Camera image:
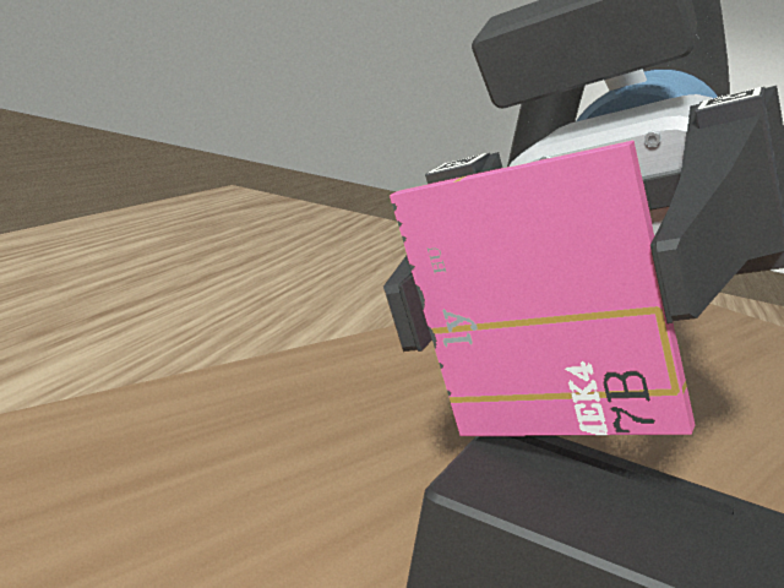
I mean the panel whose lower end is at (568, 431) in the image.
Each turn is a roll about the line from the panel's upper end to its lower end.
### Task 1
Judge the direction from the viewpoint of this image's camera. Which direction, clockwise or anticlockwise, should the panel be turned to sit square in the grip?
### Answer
anticlockwise

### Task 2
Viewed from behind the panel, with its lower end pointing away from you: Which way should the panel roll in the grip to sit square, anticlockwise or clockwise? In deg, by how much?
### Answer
5° anticlockwise

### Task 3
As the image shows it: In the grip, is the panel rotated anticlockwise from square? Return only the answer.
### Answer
no

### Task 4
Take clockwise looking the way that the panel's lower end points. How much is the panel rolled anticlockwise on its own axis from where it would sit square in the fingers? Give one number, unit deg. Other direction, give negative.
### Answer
-5
